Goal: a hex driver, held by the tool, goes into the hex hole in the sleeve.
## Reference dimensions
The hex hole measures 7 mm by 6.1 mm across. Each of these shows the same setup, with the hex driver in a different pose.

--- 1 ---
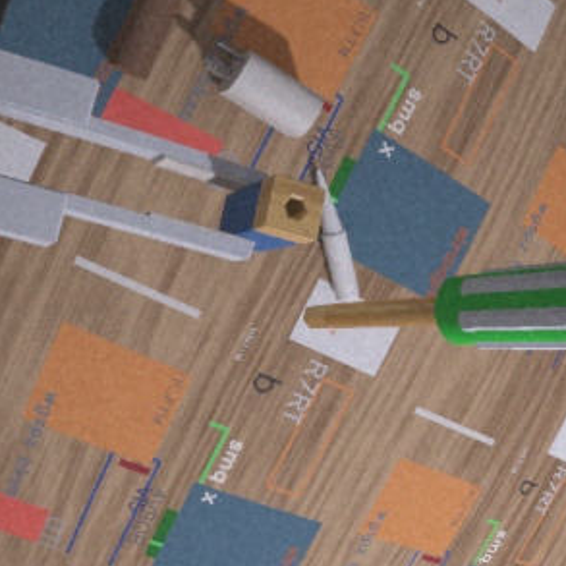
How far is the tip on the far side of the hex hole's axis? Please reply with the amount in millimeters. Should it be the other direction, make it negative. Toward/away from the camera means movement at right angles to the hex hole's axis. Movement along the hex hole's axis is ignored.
-10

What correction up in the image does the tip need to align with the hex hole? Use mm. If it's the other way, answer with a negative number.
31

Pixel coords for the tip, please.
(311, 316)

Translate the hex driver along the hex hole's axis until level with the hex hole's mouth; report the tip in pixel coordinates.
(281, 316)

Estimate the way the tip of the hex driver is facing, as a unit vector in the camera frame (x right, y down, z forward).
[-0.55, 0.03, 0.84]

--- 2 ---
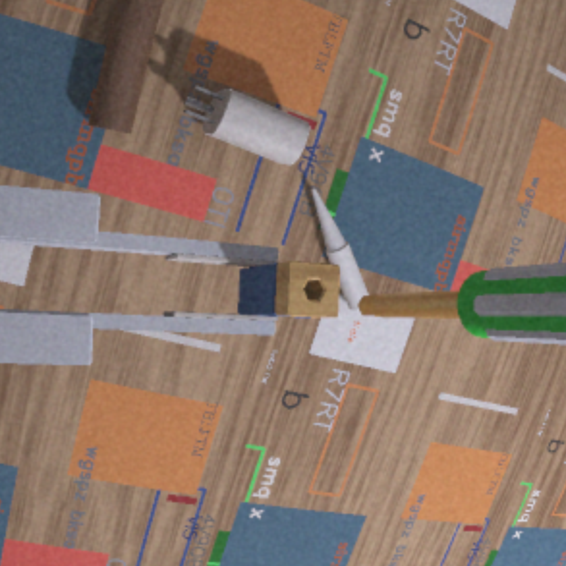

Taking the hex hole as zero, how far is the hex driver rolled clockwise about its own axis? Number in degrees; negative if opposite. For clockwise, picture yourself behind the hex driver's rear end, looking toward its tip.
2

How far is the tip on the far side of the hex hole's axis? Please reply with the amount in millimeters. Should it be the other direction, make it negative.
5

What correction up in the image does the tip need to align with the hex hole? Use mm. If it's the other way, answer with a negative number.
5

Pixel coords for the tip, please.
(366, 305)

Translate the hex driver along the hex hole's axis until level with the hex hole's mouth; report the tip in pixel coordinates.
(328, 306)

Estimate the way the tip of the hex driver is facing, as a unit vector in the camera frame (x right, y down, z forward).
[-0.37, 0.00, 0.93]

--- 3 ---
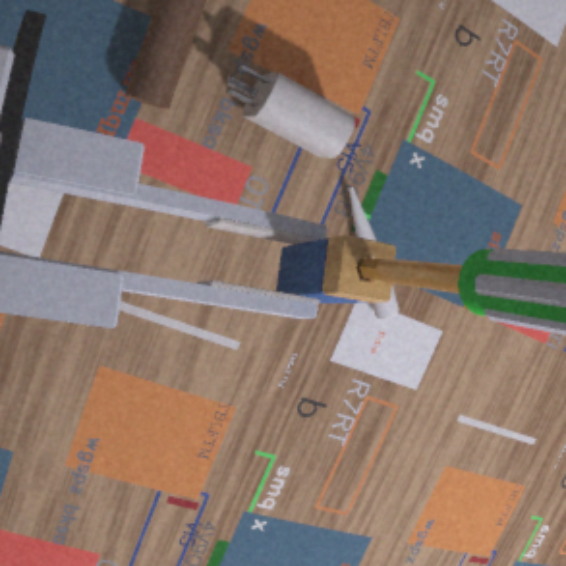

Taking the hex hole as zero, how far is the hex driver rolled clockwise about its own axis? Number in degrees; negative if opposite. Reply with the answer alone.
0

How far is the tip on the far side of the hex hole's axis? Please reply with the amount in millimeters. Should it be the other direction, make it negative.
0

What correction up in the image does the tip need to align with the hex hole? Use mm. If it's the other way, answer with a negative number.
0

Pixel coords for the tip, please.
(369, 268)

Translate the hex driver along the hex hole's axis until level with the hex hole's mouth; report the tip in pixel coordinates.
(368, 268)

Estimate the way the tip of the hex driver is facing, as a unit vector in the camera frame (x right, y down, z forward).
[-0.37, -0.11, 0.92]

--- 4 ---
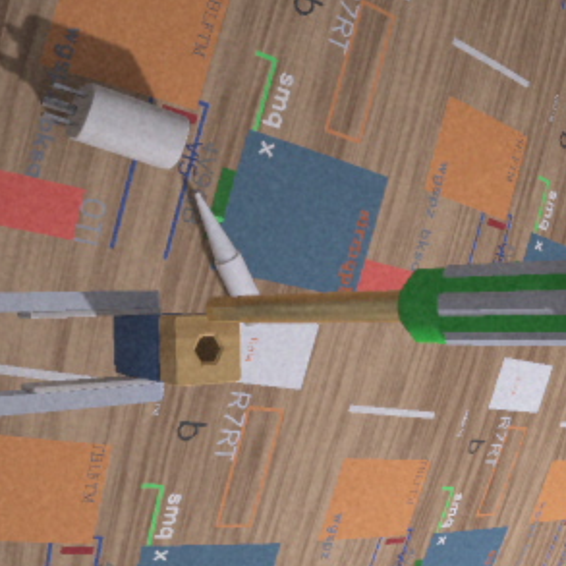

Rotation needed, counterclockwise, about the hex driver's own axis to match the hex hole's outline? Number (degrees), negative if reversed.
10

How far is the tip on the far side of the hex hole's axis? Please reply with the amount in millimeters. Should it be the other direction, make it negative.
0

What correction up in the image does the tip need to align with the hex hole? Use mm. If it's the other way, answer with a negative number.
-9

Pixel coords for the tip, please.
(212, 309)

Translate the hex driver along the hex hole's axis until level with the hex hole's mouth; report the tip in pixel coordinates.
(210, 309)

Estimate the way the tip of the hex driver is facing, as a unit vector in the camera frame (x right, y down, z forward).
[-0.81, 0.01, 0.59]

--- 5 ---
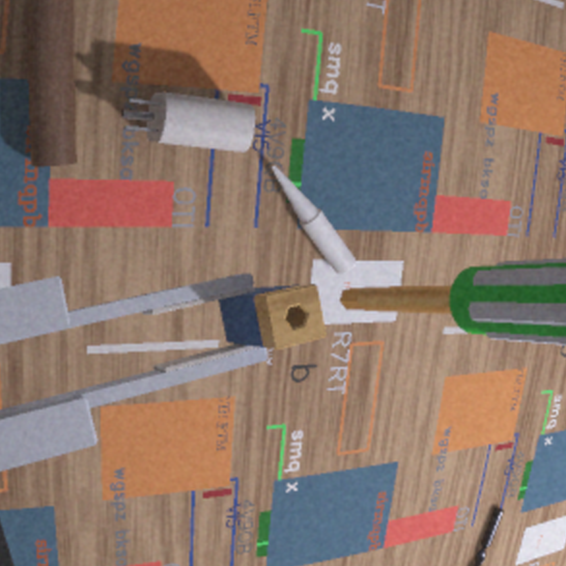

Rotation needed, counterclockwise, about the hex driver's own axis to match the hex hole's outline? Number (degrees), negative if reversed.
0

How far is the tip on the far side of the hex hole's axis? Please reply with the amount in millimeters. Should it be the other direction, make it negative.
6

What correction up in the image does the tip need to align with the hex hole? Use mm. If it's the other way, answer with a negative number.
-5

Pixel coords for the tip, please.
(348, 298)

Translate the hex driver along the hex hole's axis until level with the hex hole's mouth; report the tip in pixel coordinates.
(313, 299)

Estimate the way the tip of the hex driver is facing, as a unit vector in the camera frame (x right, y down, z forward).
[-0.43, -0.02, 0.90]

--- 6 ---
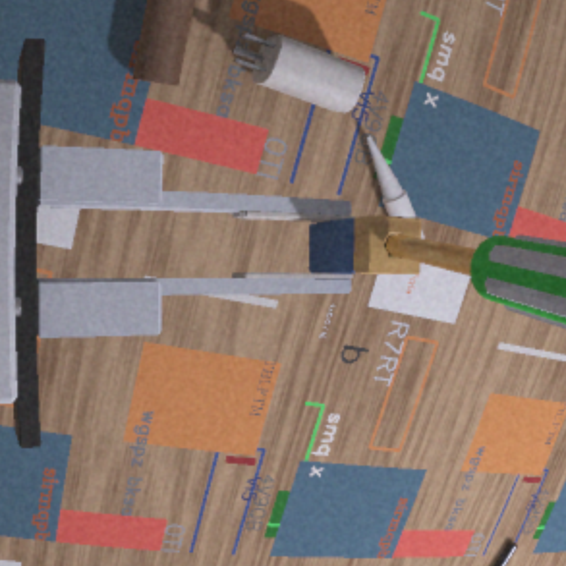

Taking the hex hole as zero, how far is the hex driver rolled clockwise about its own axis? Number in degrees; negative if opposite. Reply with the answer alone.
-18

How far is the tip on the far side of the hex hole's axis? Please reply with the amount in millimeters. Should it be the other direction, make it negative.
-1

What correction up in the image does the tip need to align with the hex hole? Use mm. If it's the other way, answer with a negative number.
0

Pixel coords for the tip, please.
(395, 244)

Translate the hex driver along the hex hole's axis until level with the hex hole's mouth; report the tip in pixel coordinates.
(391, 245)

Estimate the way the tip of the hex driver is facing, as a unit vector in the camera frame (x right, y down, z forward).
[-0.28, -0.18, 0.94]

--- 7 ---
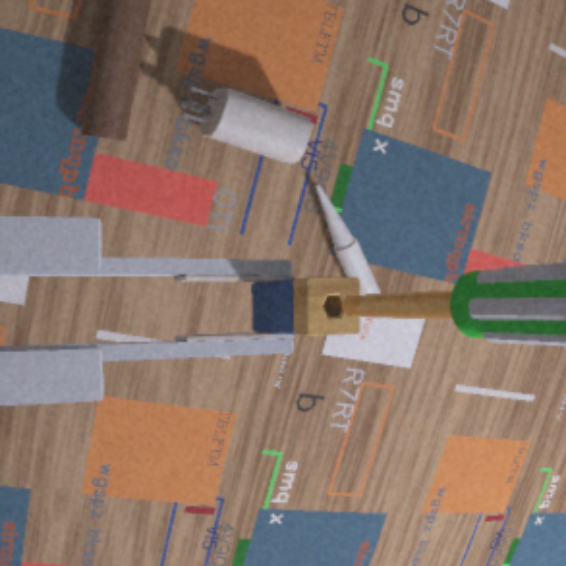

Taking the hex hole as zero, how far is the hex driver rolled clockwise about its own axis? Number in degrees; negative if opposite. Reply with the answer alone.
0

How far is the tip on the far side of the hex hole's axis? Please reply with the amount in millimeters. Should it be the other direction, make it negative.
0

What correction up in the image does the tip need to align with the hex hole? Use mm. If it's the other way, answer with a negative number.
0

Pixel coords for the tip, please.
(350, 305)

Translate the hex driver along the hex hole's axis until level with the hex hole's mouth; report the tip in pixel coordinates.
(334, 306)

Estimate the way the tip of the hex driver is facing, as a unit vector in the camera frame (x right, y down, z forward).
[-0.43, 0.00, 0.90]

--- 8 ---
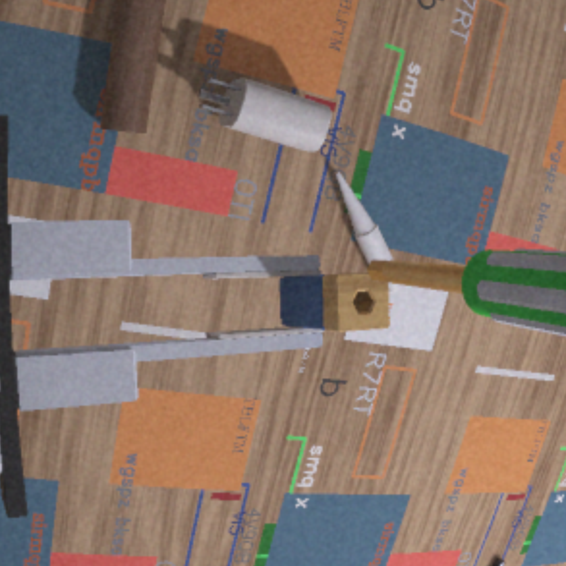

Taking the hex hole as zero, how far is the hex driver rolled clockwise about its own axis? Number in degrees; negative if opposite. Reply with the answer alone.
1

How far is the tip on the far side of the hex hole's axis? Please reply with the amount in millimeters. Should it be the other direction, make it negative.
-1

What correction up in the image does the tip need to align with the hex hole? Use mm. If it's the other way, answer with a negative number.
-9

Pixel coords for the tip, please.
(376, 269)

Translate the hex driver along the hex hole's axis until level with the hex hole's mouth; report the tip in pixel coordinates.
(361, 270)

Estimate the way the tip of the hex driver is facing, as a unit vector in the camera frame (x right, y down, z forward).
[-0.34, -0.11, 0.93]
